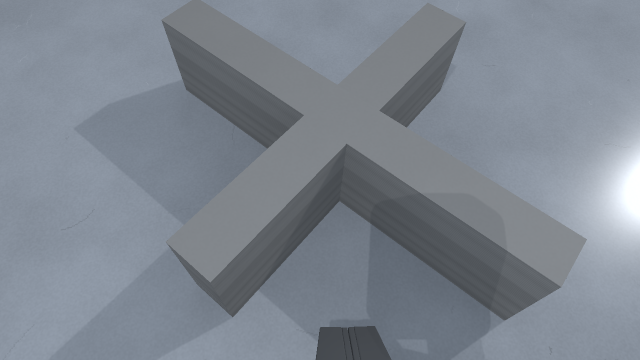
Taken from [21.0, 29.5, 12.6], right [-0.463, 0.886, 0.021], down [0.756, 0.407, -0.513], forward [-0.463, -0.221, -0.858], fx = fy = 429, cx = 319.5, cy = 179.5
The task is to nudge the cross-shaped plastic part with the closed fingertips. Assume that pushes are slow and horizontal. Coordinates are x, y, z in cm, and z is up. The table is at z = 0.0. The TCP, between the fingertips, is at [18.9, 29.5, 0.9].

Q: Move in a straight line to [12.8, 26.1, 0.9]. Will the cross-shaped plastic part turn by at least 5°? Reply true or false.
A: false

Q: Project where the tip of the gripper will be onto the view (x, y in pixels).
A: [336, 134]

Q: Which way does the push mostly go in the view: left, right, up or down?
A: up

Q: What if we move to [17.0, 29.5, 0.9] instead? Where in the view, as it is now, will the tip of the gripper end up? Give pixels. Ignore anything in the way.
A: [375, 288]
